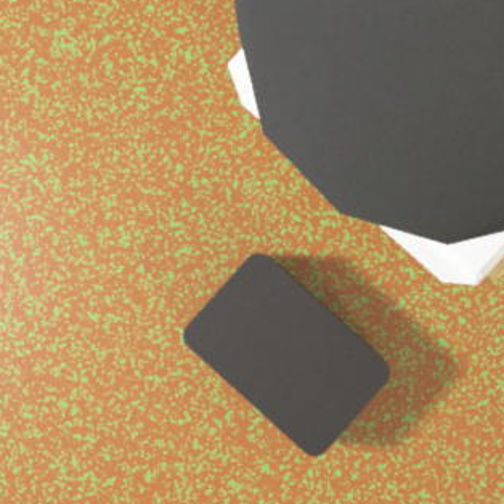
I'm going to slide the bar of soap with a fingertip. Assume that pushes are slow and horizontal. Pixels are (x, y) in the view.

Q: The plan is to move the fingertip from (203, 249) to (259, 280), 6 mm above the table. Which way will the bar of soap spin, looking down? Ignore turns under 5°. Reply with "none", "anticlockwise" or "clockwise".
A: clockwise
